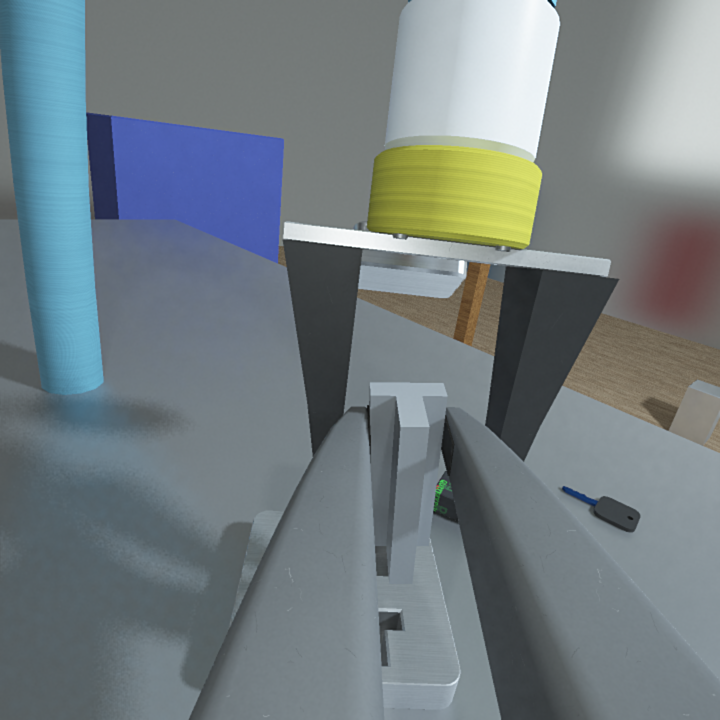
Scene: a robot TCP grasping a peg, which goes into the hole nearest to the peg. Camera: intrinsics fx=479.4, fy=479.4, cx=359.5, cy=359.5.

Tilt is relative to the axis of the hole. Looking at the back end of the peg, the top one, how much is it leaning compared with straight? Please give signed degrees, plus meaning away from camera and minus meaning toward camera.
-6°

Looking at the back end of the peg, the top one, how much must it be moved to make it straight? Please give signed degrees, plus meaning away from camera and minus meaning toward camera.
+6°

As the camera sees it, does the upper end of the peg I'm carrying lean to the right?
No

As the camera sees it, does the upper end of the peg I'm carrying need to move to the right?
Yes

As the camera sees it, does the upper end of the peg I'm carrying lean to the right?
No

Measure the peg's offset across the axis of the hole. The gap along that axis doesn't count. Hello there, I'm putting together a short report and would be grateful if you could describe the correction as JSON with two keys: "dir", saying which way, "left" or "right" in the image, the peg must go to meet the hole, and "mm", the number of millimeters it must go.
{"dir": "left", "mm": 3}

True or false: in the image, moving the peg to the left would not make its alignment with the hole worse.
True

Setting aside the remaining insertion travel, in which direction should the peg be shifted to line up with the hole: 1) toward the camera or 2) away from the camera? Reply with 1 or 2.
2

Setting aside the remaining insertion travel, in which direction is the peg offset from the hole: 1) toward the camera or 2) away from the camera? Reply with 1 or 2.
1
